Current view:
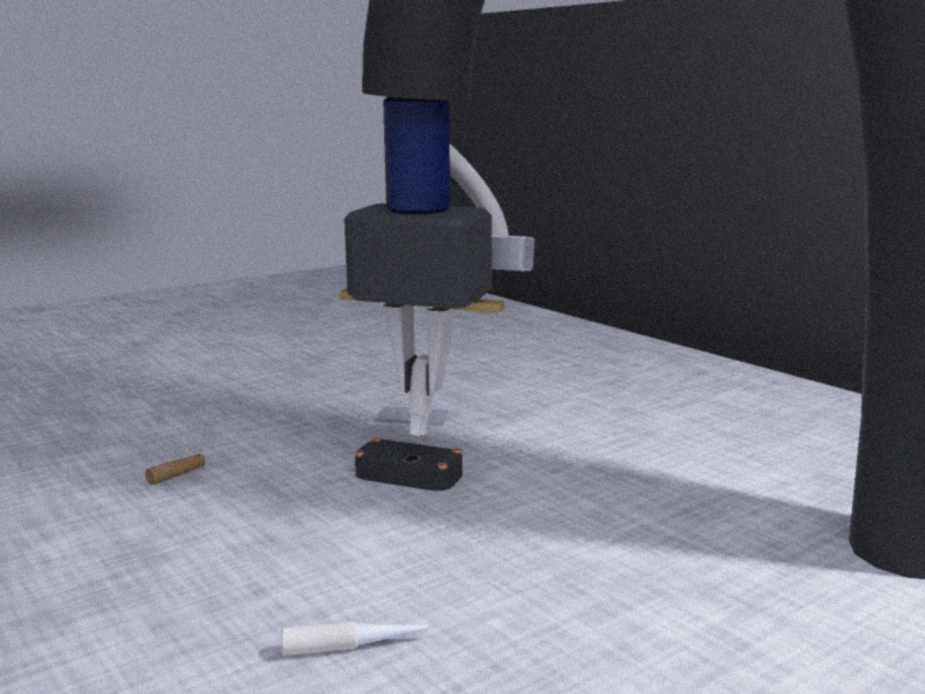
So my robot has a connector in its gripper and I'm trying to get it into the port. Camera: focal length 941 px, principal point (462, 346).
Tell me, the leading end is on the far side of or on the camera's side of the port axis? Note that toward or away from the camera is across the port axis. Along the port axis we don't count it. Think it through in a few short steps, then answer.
Leading end at (417, 432), port at (411, 458)
Gap along the axis ≈ 22.4 mm
Pushed straight in, it lands at (417, 463)
Its miss has a component of 5.0 px towards the camera
Scale that way ≈ 0.55 px/mm
Offset = 5.0 / 0.55 = 9.1 mm
Final answer: Camera's side
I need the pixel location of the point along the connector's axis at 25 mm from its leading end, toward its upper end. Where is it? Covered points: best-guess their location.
(420, 397)
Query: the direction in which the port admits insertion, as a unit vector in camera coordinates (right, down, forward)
[0.00, 0.96, 0.27]
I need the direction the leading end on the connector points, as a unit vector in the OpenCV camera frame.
[-0.10, 0.97, 0.22]
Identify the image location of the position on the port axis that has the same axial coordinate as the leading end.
(410, 428)
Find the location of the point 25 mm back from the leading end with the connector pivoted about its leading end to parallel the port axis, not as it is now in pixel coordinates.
(417, 398)
